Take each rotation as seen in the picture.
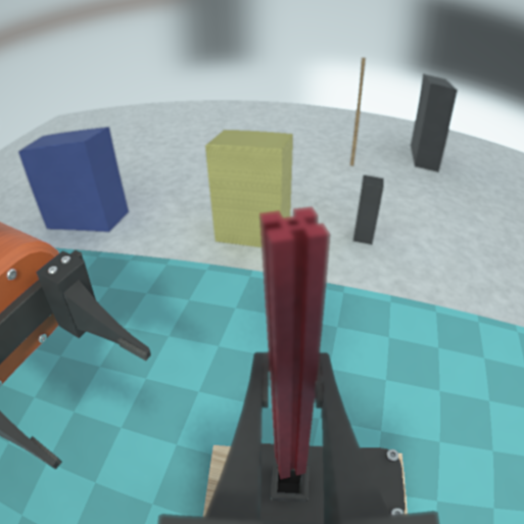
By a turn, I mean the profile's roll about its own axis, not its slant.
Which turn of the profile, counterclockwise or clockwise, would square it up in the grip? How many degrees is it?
clockwise, 13.2°

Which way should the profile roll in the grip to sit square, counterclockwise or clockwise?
clockwise
